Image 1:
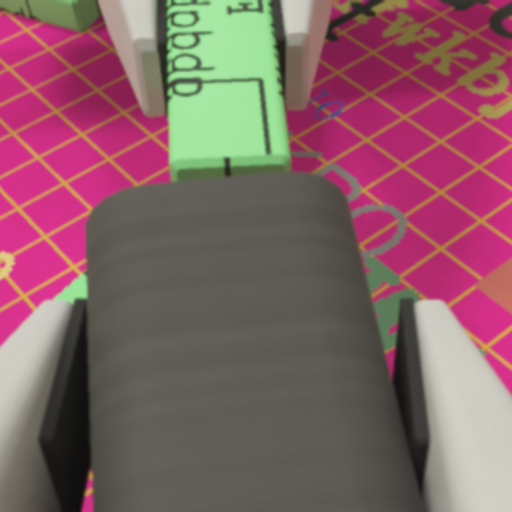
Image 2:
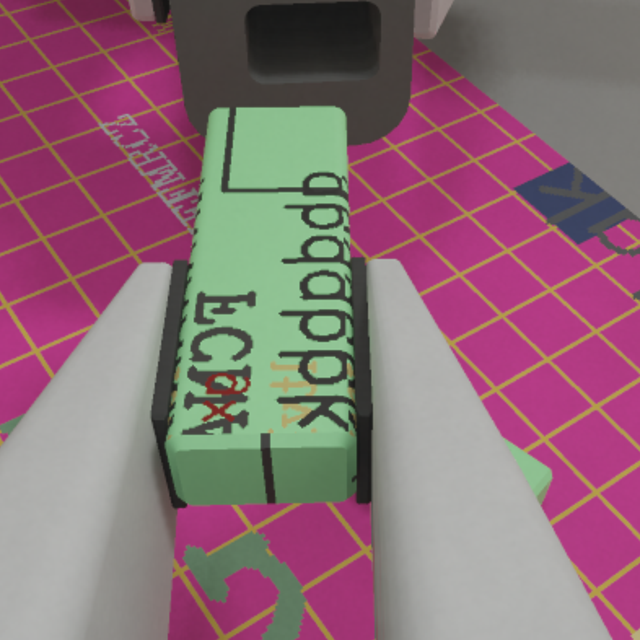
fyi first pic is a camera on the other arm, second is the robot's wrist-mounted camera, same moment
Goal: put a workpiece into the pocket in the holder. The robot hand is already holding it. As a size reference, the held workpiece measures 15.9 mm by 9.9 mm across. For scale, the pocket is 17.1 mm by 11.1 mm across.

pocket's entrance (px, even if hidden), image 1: [202, 264]
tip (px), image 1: [232, 188]
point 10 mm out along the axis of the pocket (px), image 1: [195, 203]
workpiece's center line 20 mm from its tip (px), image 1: [225, 90]
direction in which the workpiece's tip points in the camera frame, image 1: [0.10, 0.82, -0.56]
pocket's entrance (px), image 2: [313, 43]
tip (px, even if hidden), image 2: [279, 138]
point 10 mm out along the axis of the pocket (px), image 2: [318, 85]
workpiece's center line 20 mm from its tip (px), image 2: [274, 251]
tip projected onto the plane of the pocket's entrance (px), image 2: [275, 70]
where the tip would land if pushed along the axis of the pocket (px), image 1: [245, 278]
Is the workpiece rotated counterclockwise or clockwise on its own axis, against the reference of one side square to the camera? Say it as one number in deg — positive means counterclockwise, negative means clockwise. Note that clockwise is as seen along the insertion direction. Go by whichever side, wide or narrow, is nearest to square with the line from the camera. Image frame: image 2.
5.4
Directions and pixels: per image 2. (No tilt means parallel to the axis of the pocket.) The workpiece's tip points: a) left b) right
b
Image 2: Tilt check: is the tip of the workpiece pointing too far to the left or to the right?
right
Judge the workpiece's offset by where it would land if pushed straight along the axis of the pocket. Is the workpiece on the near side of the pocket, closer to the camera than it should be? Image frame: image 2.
No
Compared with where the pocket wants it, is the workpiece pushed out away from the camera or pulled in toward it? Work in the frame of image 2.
Pushed out
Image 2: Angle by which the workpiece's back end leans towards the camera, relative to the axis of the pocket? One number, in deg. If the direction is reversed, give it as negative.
-1.0
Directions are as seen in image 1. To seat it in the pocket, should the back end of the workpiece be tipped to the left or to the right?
left
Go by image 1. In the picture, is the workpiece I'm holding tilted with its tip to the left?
Yes
